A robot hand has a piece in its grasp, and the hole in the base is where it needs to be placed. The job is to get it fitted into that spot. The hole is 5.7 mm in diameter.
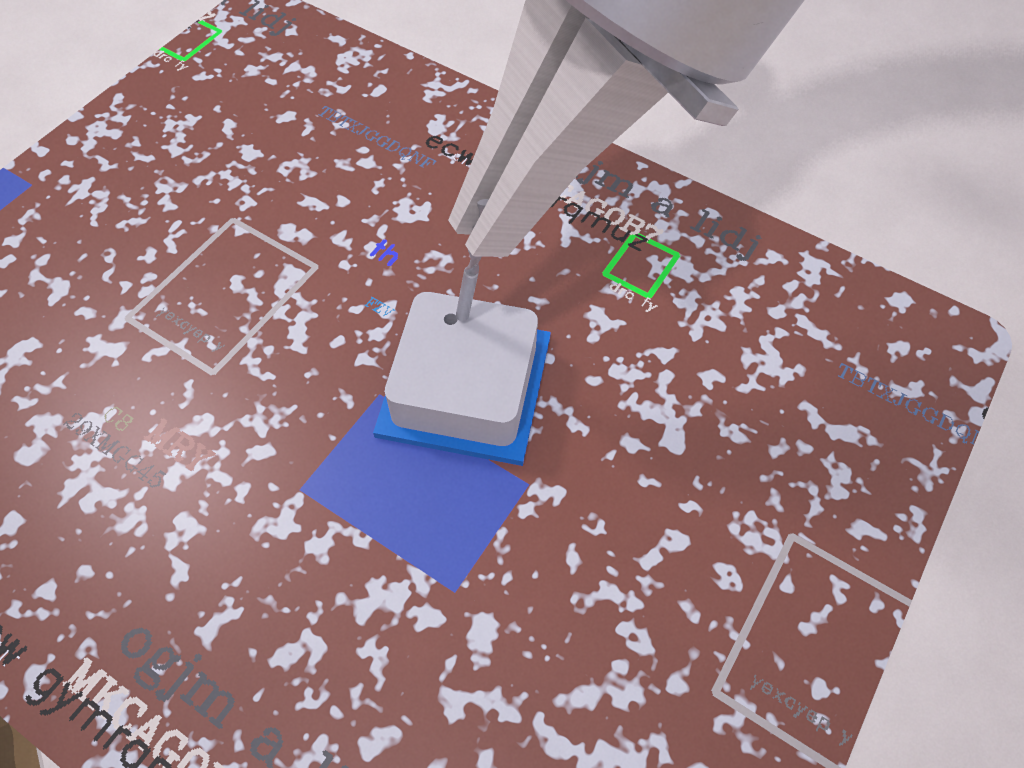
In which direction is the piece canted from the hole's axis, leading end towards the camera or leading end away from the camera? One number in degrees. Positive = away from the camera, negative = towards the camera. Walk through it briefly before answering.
Leading end at x=462, y=316
50 mm back along its center line: x=476, y=247
If it were straight, that would be at x=456, y=235
The difference has a component of 12.5 px towards the camera
At about 2.23 px/mm, that's 12.5 / 2.23 = 5.6 mm
Its rear end leans asin(5.6 / 50) = 6° that way, so its leading end points away from the camera
Answer: 6
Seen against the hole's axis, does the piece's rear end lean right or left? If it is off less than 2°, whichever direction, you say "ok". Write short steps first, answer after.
Leading end at x=462, y=316
50 mm back along its center line: x=476, y=247
If it were straight, that would be at x=456, y=235
The difference has a component of 18.4 px right
At about 2.86 px/mm, that's 18.4 / 2.86 = 6.4 mm
Its rear end leans asin(6.4 / 50) = 7° that way, so its leading end points left
Answer: Right
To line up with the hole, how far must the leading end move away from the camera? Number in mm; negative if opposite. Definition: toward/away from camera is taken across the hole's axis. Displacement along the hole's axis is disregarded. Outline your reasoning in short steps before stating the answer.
Leading end at x=462, y=316, hole at x=450, y=319
Gap along the axis ≈ 2.3 mm
Pushed straight in, it lands at x=462, y=319
Its miss has a component of 1.0 px towards the camera
Scale that way ≈ 2.04 px/mm
Offset = 1.0 / 2.04 = 0.5 mm
Answer: 0.5
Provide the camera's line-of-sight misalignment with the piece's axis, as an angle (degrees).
29
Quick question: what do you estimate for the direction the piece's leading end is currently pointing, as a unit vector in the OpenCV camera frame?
[-0.15, 0.40, 0.90]
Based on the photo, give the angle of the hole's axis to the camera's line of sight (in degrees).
34
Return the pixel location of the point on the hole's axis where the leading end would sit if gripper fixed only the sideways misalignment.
x=450, y=315
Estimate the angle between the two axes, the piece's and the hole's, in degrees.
10
